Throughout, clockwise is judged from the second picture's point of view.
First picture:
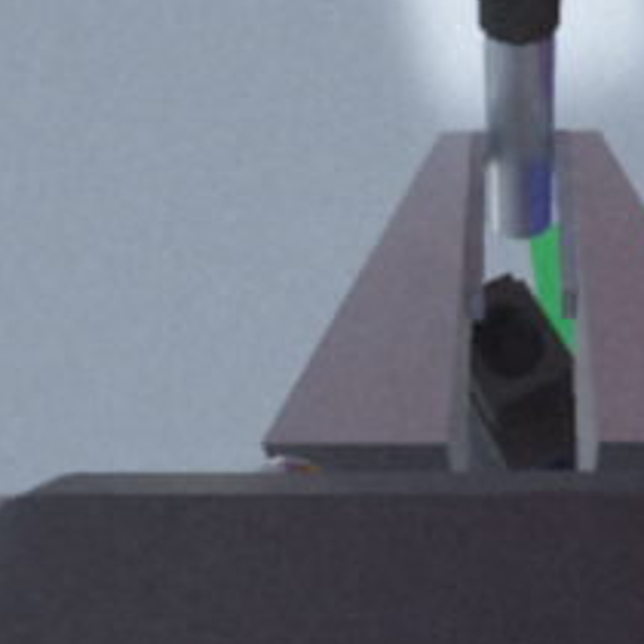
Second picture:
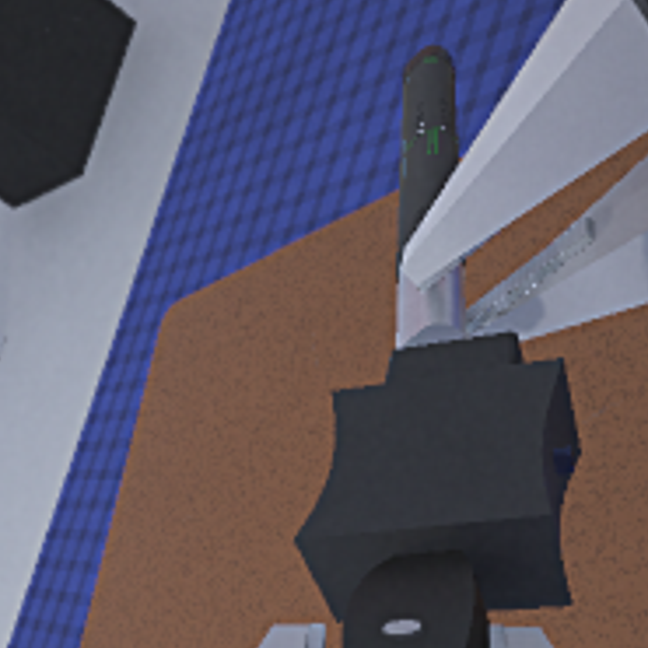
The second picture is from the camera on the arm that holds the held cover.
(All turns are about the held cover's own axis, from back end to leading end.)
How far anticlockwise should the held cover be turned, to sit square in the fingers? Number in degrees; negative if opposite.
-16.0
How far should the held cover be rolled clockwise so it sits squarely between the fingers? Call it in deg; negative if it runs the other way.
+16.0
